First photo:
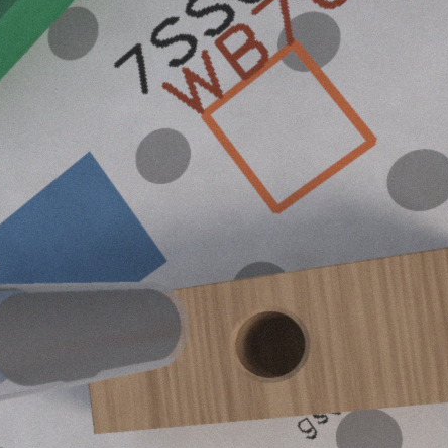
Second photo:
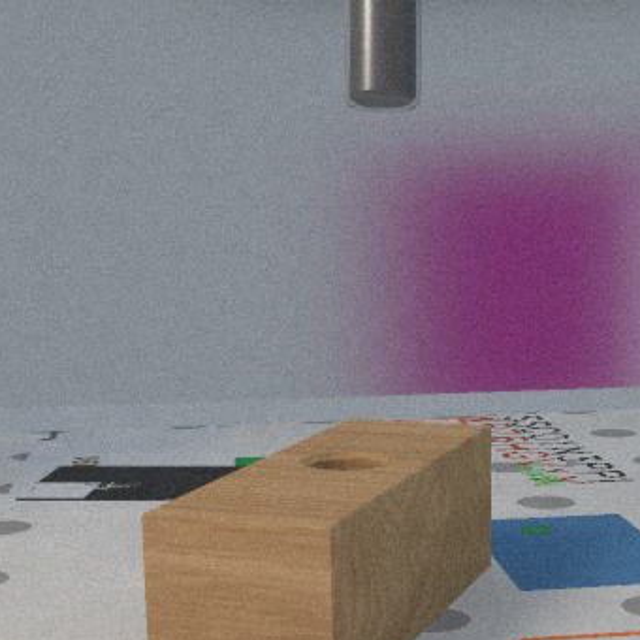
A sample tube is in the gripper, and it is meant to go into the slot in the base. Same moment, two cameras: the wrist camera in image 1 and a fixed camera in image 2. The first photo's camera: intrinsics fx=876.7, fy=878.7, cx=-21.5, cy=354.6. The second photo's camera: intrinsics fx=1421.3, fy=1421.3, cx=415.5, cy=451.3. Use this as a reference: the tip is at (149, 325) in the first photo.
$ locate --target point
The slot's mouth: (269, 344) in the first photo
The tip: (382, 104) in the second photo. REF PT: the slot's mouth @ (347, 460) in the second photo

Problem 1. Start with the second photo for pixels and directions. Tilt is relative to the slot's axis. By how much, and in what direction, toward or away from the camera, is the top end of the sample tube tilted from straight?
12.2° away from the camera
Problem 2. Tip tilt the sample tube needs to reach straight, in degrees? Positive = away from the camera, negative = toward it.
+12.2°
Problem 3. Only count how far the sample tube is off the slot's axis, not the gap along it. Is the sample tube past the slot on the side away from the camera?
Yes
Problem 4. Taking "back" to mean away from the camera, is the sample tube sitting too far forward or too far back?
too far back
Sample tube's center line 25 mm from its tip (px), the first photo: (93, 332)
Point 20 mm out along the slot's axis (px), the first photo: (260, 343)
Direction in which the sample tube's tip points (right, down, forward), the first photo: [0.59, -0.07, 0.81]
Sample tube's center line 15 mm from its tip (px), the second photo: (382, 42)
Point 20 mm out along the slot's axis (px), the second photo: (346, 379)
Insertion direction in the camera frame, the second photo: [0.01, 0.98, 0.19]
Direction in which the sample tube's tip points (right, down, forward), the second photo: [-0.01, 1.00, -0.02]
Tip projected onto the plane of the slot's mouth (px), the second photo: (387, 450)
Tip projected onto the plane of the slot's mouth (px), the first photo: (216, 334)
